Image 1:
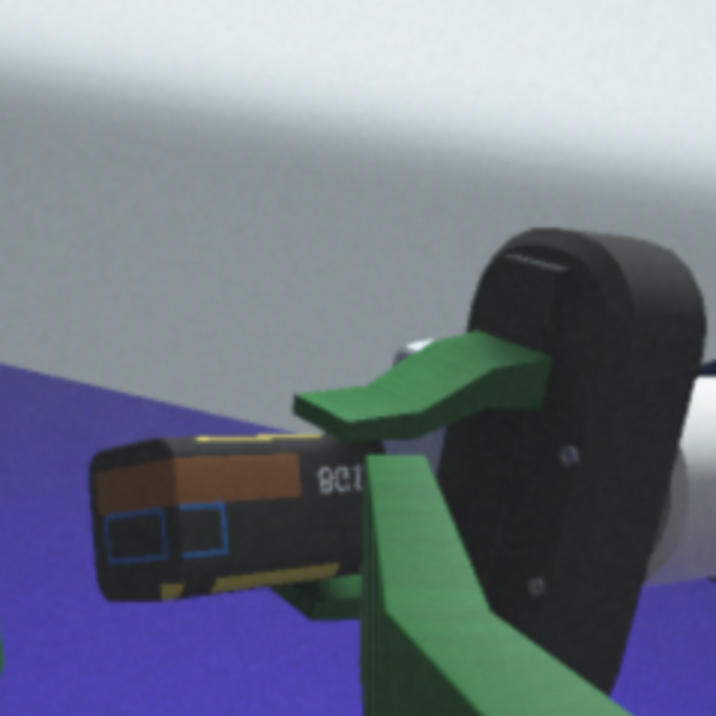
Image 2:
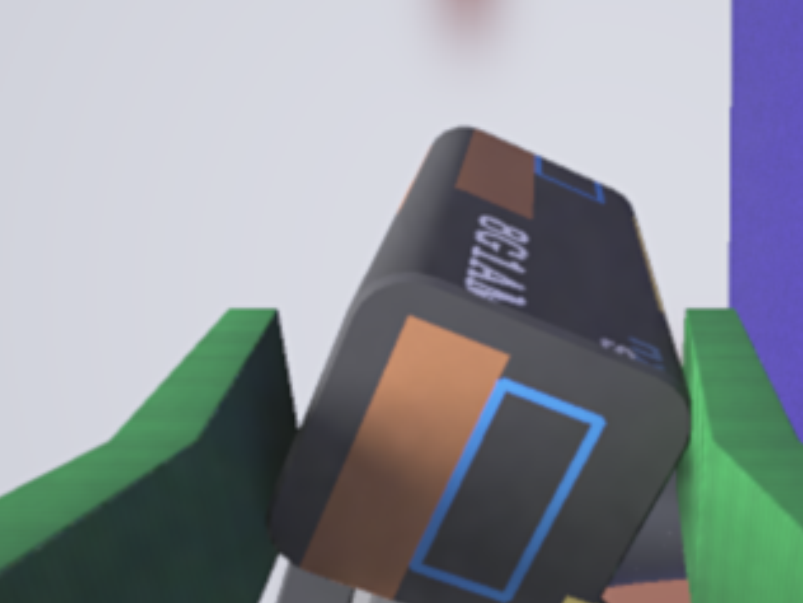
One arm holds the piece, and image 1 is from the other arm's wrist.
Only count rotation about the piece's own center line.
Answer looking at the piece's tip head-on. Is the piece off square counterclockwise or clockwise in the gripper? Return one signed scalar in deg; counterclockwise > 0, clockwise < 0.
25
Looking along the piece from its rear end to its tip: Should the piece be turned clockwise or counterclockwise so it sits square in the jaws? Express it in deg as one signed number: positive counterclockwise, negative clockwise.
25
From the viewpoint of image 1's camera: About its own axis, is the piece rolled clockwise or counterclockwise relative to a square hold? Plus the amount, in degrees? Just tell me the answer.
25° counterclockwise
